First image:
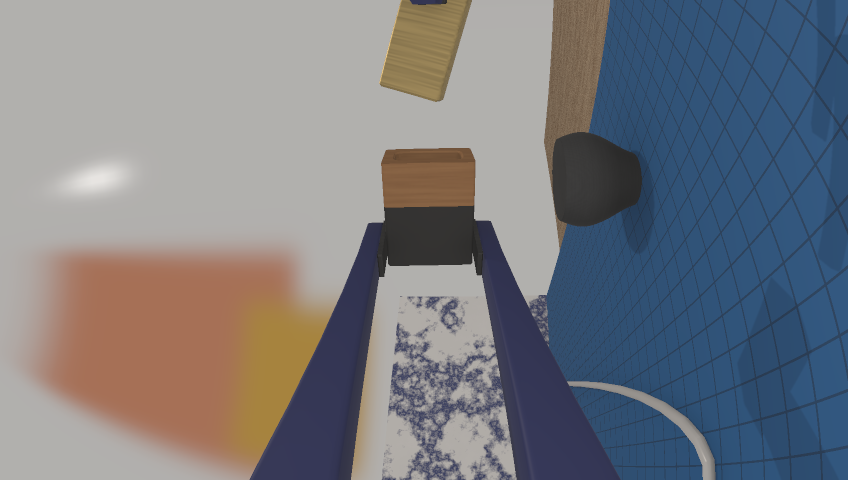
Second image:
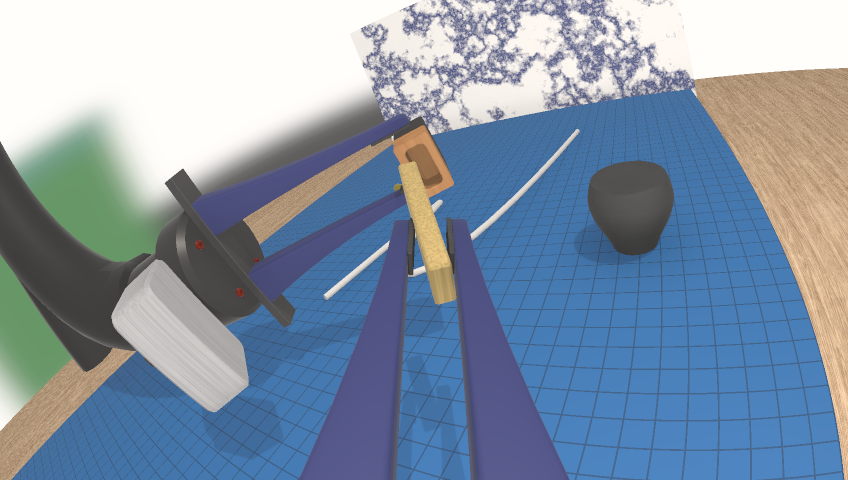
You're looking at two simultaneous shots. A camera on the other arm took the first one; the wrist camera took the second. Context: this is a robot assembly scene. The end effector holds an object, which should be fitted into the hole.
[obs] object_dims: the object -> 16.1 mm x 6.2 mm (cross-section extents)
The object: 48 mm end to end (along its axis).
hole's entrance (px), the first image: (428, 155)
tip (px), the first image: (410, 93)
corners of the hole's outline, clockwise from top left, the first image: (396, 152), (460, 150), (462, 158), (393, 160)
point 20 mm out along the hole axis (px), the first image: (426, 82)
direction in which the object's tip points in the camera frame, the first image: [-0.26, 0.87, 0.43]
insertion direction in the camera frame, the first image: [0.02, 0.89, 0.45]
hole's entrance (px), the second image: (424, 167)
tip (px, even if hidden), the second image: (410, 180)
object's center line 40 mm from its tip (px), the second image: (436, 265)
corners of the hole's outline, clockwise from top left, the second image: (403, 152), (422, 142), (444, 181), (425, 191)
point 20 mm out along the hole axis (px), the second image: (428, 186)
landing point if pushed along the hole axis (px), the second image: (408, 164)
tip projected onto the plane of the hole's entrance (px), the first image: (412, 160)
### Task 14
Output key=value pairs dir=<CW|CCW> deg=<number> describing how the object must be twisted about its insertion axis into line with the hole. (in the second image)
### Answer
dir=CCW deg=17
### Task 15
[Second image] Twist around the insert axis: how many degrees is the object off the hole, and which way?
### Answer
17°, clockwise
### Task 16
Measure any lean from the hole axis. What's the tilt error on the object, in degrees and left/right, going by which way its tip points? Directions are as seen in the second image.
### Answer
6° left
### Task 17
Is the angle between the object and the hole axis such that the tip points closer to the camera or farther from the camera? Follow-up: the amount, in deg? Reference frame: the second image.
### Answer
closer, 15°
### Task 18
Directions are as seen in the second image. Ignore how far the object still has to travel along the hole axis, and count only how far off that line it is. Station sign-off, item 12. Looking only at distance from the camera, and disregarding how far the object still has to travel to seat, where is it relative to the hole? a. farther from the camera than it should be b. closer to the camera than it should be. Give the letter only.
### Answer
b
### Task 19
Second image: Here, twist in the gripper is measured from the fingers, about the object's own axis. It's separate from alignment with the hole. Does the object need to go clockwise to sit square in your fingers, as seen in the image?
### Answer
Yes
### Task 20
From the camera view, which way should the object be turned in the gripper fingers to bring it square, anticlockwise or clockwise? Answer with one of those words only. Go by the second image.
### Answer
clockwise
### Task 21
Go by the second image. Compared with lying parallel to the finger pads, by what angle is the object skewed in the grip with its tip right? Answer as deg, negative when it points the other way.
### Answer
-12
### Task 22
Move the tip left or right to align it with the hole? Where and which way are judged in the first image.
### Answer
right
